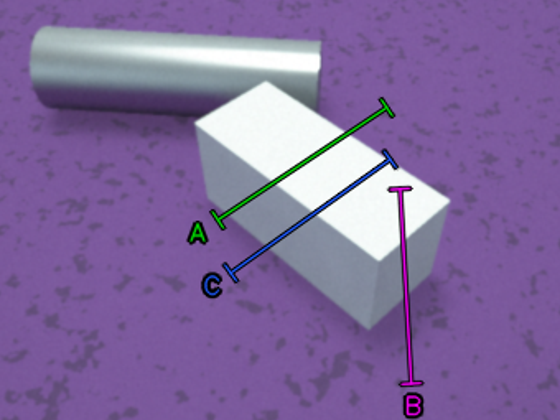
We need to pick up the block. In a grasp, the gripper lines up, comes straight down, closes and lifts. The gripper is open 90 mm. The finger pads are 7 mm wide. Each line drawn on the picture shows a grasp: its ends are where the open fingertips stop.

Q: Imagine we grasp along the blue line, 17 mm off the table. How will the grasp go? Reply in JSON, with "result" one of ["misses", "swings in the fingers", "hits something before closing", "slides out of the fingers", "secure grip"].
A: {"result": "secure grip"}
